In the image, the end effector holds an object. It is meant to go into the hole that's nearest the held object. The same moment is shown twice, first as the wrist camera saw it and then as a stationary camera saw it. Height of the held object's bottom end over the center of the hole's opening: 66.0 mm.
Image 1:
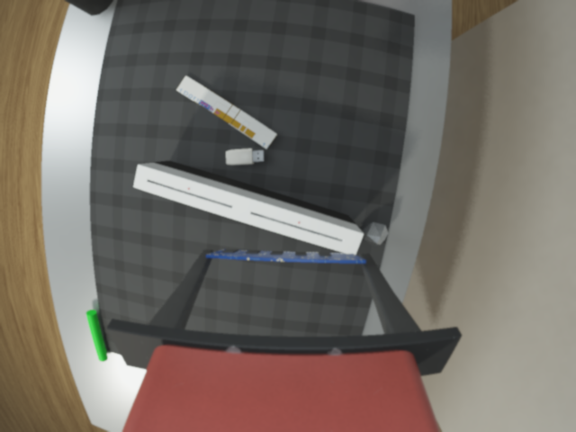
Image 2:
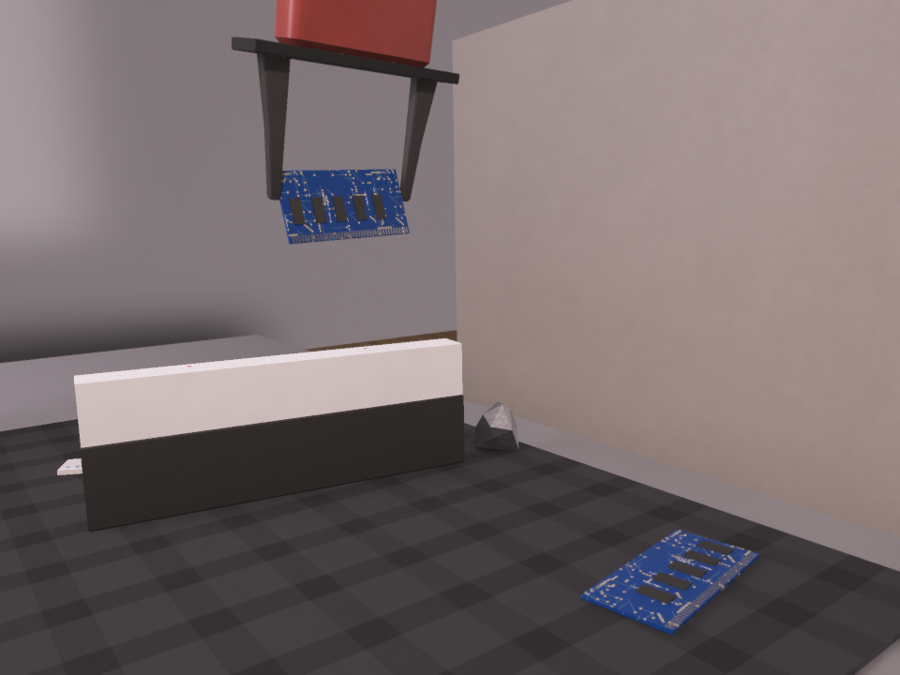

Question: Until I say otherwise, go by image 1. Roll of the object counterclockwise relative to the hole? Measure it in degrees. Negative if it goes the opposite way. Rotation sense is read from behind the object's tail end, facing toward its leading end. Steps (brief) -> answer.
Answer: Across its leading end, its midline runs from (227, 250) to (349, 254)
Matched to the hole, that would run from (230, 233) to (346, 271)
So it's rolled about 16° counterclockwise
Answer: 16
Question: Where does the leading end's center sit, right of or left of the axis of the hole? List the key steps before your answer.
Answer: Leading end at (288, 252), hole at (297, 227)
Gap along the axis ≈ 66.0 mm
Pushed straight in, it lands at (288, 227)
Its miss has a component of 8.7 px left
Scale that way ≈ 1.16 px/mm
Offset = 8.7 / 1.16 = 7.5 mm
Answer: left
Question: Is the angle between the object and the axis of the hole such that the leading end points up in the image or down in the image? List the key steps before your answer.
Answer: Leading end at (288, 252)
30 mm back along its center line: (285, 257)
If it were straight, that would be at (287, 271)
The difference has a component of 12.6 px up in the image
At about 1.69 px/mm, that's 12.6 / 1.69 = 7.5 mm
Its tail end leans asin(7.5 / 30) = 14° that way, so its leading end points down in the image
Answer: down
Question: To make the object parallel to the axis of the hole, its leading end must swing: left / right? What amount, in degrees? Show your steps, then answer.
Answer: Leading end at (288, 252)
30 mm back along its center line: (285, 257)
If it were straight, that would be at (287, 271)
The difference has a component of 1.8 px left
At about 1.84 px/mm, that's 1.8 / 1.84 = 1.0 mm
Its tail end leans asin(1.0 / 30) = 2° that way, so its leading end points right
Answer: left, 2 degrees
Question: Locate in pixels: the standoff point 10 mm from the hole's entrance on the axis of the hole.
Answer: (297, 230)
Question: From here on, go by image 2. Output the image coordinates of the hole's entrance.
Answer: (367, 349)
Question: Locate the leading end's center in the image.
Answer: (353, 238)
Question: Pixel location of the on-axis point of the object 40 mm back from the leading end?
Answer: (338, 170)
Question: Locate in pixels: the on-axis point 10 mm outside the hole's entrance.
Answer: (367, 333)
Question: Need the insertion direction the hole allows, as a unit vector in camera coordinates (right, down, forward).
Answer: [0.02, 0.99, 0.16]
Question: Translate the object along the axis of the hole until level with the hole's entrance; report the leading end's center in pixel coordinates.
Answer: (357, 351)
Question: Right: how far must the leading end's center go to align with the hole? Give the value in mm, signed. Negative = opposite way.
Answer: 6.0
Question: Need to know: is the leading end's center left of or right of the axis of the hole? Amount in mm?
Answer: left, 6.0 mm
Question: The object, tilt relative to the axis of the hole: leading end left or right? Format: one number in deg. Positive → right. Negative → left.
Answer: 10
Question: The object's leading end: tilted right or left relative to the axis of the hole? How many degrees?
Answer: right, 10 degrees
